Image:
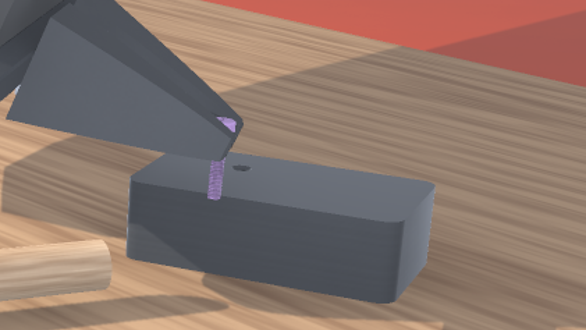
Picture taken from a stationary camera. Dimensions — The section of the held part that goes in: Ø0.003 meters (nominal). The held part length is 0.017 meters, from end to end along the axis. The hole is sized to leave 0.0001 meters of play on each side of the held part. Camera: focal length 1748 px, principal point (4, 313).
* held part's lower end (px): (213, 197)
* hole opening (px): (241, 168)
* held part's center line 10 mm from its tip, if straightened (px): (217, 152)
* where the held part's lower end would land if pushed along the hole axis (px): (213, 203)

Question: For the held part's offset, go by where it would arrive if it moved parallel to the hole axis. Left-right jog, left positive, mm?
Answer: -5.6 mm

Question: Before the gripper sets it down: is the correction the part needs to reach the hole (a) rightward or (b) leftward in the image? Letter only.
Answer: a

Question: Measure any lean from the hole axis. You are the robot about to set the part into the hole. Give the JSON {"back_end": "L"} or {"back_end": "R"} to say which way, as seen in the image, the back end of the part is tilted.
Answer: {"back_end": "R"}

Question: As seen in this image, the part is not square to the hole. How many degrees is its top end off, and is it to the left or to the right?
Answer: 2 degrees, to the right

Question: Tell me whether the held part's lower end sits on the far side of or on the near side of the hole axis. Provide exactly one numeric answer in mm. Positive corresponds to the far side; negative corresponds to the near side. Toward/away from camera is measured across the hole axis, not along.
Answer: -28.6
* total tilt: 3 degrees
